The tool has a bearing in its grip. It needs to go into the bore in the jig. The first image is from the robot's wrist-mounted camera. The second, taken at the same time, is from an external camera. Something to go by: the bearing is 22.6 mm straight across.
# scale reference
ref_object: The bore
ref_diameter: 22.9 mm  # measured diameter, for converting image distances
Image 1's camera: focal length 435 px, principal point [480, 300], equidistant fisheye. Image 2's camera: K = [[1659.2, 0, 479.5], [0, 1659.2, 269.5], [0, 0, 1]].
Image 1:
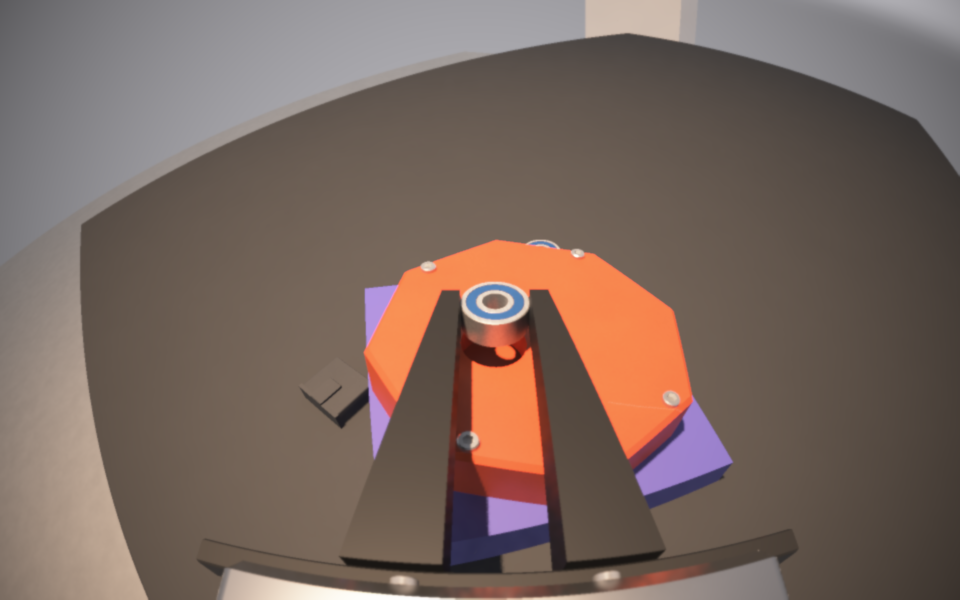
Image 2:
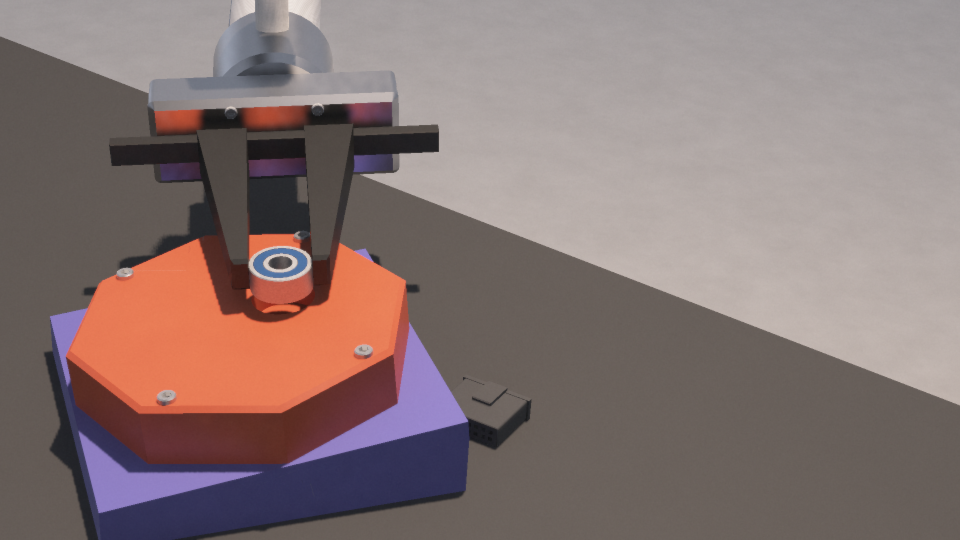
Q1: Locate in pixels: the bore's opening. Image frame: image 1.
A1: [493, 342]

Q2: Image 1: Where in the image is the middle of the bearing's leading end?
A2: [494, 324]

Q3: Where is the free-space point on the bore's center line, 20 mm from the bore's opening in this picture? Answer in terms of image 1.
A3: [497, 298]

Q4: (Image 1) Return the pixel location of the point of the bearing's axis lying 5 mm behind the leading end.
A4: [494, 312]

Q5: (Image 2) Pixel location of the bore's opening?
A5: [283, 296]

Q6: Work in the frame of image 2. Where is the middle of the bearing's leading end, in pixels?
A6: [281, 285]

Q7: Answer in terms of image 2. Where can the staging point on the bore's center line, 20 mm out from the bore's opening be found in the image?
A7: [277, 249]

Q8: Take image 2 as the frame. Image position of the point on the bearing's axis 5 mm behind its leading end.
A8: [281, 274]

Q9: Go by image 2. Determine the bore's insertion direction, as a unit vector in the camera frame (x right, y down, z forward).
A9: [0.04, 0.85, 0.52]

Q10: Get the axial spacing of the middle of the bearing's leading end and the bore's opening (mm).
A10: 6.4 mm

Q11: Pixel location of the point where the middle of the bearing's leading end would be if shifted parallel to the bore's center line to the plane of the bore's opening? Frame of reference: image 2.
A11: [283, 300]

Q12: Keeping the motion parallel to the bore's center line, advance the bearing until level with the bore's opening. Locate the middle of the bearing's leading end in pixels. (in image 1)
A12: [493, 337]

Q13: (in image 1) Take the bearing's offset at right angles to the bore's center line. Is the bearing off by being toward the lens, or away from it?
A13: Away from the lens, 2.6 mm.

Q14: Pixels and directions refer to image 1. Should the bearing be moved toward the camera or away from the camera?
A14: toward the camera

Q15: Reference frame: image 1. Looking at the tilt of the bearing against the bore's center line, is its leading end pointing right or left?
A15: Right

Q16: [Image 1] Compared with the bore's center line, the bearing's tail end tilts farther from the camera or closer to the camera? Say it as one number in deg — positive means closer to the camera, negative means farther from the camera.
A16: -2
